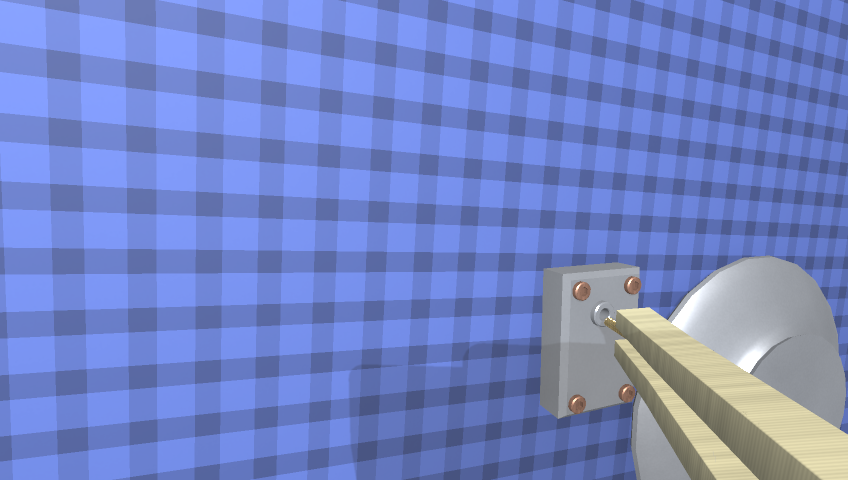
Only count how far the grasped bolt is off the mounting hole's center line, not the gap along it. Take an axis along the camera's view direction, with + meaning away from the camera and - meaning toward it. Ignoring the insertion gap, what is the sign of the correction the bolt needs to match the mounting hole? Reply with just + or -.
+

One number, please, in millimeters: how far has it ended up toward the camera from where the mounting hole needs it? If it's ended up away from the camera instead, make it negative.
+2.8 mm

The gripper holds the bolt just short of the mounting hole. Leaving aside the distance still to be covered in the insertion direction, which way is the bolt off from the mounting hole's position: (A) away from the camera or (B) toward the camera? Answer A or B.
B

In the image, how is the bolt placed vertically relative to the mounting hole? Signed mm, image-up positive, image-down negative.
-1.7 mm

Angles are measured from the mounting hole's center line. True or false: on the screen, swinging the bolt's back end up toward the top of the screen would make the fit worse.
False

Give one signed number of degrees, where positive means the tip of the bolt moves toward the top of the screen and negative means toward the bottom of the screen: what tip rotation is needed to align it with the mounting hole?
-10.0

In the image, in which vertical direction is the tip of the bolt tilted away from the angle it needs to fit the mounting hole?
Up
